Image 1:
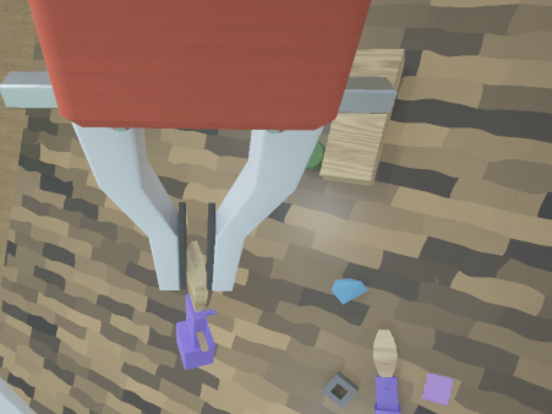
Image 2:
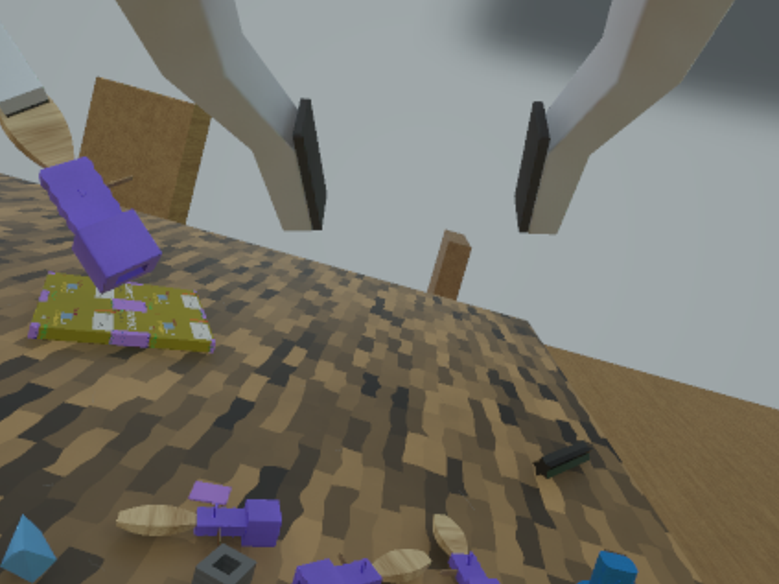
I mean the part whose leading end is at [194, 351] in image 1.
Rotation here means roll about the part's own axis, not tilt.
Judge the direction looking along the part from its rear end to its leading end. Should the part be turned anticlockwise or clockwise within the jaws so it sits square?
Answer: clockwise
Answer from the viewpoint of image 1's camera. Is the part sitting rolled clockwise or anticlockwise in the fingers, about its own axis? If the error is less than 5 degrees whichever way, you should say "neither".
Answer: anticlockwise
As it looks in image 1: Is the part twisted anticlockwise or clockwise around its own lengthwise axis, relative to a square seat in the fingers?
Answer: anticlockwise
